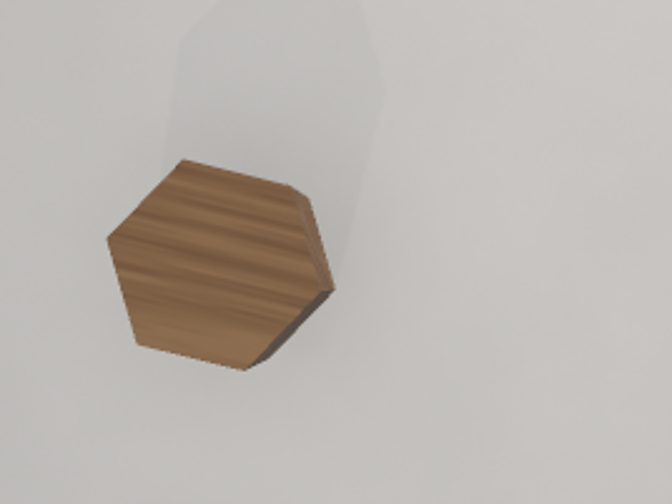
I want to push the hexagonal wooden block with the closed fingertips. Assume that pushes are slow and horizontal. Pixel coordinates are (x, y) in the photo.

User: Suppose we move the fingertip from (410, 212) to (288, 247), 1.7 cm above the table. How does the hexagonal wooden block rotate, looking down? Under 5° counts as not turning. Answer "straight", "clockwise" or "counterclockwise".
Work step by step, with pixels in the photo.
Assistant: In the photo, it goes mostly left.
The center of mass is at (229, 266).
The push's line passes through the center of mass.
Pushing left, through the center of mass, slides it with almost no turn.
Answer: straight
